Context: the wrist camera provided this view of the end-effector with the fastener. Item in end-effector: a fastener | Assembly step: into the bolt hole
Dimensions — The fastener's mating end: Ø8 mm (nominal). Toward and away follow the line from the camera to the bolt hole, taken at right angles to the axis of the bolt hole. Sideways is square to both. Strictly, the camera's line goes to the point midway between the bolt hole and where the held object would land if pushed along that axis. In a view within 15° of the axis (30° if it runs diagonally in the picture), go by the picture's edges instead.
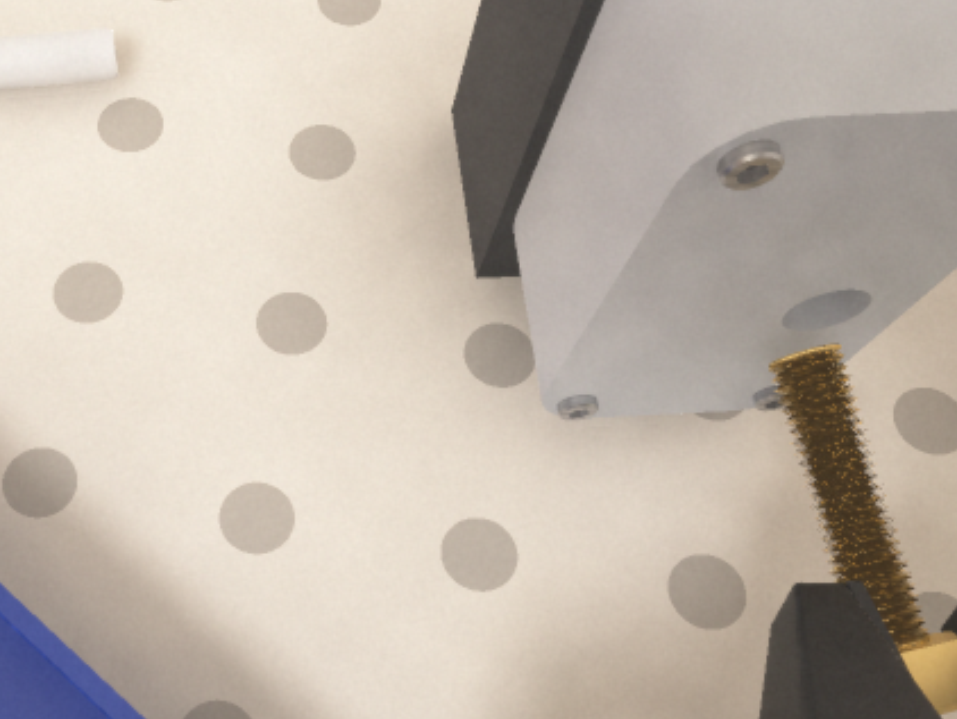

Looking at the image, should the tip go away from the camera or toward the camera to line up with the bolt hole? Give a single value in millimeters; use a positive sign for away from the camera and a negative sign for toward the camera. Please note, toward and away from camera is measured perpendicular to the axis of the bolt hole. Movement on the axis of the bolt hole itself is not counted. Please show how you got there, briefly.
Tip at (803, 354), bolt hole at (826, 310)
Gap along the axis ≈ 6.0 mm
Pushed straight in, it lands at (791, 308)
Its miss has a component of 11.2 px toward the camera
Scale that way ≈ 3.51 px/mm
Offset = 11.2 / 3.51 = 3.2 mm
=> 3.2

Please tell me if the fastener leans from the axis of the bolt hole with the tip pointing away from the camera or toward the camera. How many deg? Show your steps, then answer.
If it were straight, the fastener would be seen about 67° from end-on
It's seen about 83° from end-on
Its back end leans 83 - 67 = 16° away from the camera, so its tip points toward the camera
=> 16 degrees toward

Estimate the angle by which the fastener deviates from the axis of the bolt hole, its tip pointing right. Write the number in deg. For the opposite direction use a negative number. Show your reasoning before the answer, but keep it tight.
Tip at (803, 354)
30 mm back along its center line: (880, 607)
If it were straight, that would be at (868, 606)
The difference has a component of 10.3 px right
At about 10.51 px/mm, that's 10.3 / 10.51 = 1.0 mm
Its back end leans asin(1.0 / 30) = 2° that way, so its tip points left
=> -2

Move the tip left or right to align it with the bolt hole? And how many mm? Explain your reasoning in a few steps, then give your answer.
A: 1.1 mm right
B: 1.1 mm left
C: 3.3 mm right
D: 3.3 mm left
Tip at (803, 354), bolt hole at (826, 310)
Gap along the axis ≈ 6.0 mm
Pushed straight in, it lands at (791, 308)
Its miss has a component of 32.5 px left
Scale that way ≈ 9.74 px/mm
Offset = 32.5 / 9.74 = 3.3 mm
=> C

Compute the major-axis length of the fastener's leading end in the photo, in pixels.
75

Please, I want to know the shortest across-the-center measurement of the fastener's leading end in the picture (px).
8

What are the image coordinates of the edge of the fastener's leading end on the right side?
(840, 343)

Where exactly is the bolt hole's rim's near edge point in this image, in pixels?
(822, 294)

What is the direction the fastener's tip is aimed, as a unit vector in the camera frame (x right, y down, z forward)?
[-0.23, -0.97, 0.11]

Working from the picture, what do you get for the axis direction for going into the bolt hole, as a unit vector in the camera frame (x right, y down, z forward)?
[-0.05, -0.94, 0.33]

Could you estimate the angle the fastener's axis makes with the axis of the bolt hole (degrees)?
16
